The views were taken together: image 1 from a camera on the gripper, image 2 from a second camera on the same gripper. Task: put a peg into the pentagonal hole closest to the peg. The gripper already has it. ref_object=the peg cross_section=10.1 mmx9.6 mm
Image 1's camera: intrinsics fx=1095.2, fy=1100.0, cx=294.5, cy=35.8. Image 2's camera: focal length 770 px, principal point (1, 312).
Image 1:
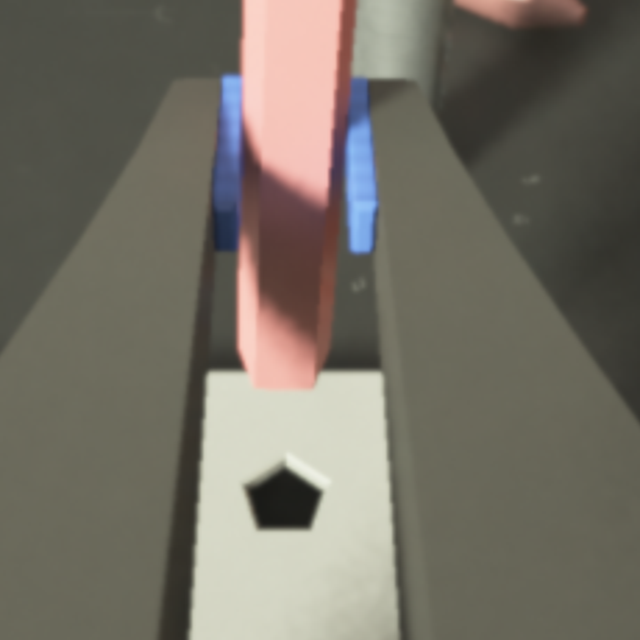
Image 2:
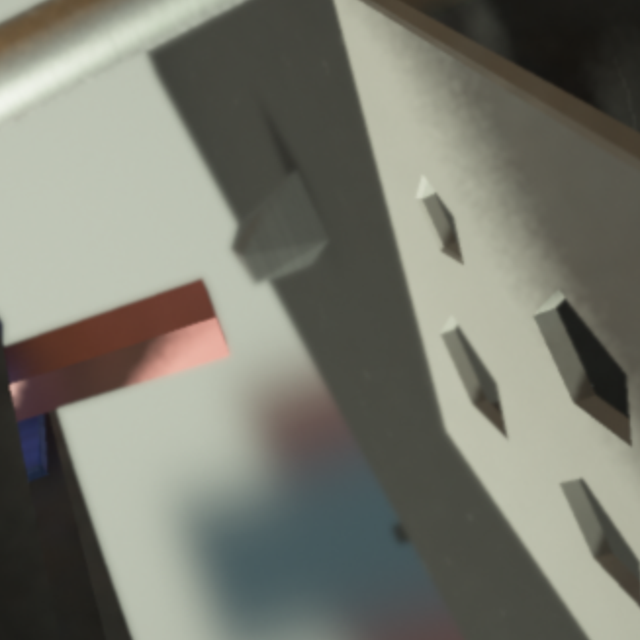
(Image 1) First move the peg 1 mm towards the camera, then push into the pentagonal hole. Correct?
Not yet. That move goes the wrong way. Swing the peg's back end 2 deg left and 3 deg towards the camera, pivoting on its tip. Shift the peg 1 mm away from the camera. Then guide it straight in.
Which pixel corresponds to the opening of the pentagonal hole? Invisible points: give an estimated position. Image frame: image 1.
(285, 494)
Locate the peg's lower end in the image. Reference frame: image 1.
(284, 358)
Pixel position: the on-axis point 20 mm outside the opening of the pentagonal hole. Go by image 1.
(284, 392)
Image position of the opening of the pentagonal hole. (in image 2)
(438, 221)
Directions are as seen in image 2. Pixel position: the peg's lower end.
(216, 315)
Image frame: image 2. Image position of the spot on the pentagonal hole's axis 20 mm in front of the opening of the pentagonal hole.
(270, 288)
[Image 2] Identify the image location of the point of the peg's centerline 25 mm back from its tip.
(32, 375)
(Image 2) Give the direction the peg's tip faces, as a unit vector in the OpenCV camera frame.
[0.90, -0.32, -0.28]
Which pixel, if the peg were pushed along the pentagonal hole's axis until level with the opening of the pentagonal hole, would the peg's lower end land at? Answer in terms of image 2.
(443, 225)
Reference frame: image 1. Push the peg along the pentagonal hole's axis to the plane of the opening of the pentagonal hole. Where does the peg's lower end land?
(285, 502)
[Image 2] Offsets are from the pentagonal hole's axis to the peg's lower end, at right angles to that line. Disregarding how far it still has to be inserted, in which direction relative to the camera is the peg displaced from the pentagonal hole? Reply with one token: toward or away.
toward
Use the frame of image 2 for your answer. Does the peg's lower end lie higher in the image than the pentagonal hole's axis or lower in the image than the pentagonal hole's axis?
lower
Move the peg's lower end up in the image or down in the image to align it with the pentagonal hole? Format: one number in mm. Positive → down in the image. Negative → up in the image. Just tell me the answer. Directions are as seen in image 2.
-1
